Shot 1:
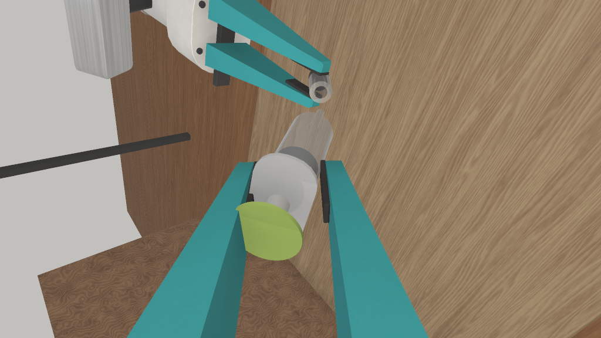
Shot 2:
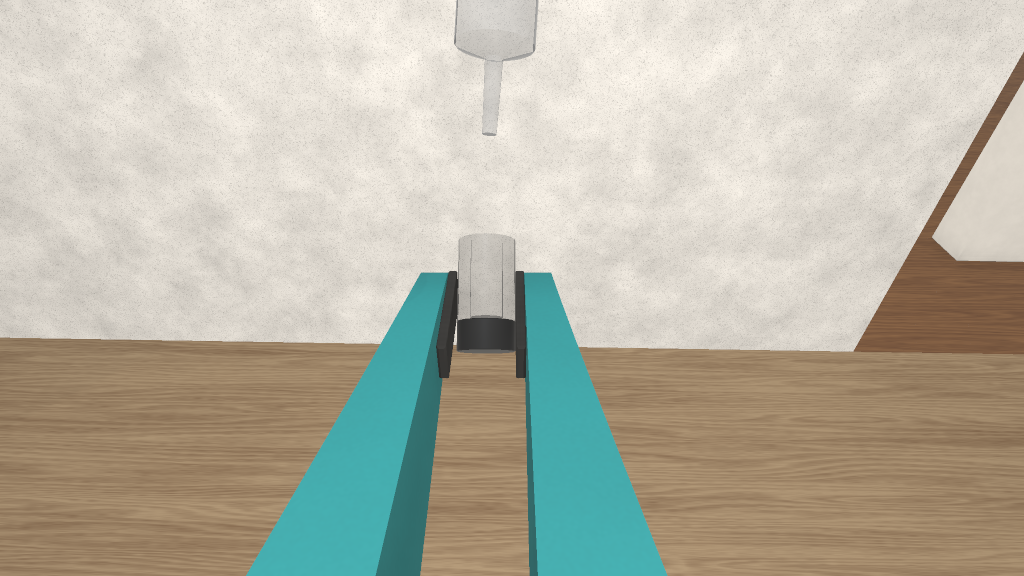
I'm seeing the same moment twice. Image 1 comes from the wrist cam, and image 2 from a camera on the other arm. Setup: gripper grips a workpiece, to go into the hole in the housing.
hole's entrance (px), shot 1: (320, 92)
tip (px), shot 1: (320, 112)
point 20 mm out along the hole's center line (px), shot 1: (322, 106)
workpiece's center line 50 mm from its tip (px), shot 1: (297, 163)
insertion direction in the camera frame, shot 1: [0.00, -0.57, 0.82]
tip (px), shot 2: (489, 134)
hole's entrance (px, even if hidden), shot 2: (487, 241)
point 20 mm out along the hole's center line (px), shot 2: (487, 164)
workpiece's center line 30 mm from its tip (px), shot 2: (496, 12)
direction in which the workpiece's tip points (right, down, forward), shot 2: [-0.06, 1.00, 0.05]
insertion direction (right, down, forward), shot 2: [0.00, 0.98, -0.19]
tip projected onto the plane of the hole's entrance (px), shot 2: (488, 239)
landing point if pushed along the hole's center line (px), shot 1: (318, 92)
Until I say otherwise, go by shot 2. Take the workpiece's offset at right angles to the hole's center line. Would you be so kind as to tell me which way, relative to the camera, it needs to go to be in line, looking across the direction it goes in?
Away from the camera
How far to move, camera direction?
1.4 mm away from the camera.
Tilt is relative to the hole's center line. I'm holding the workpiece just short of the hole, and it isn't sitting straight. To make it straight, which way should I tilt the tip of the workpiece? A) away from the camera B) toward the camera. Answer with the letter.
B
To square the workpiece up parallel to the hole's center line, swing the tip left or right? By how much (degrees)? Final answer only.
right, 3.1°
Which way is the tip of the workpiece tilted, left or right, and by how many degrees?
Left, 3.1 degrees
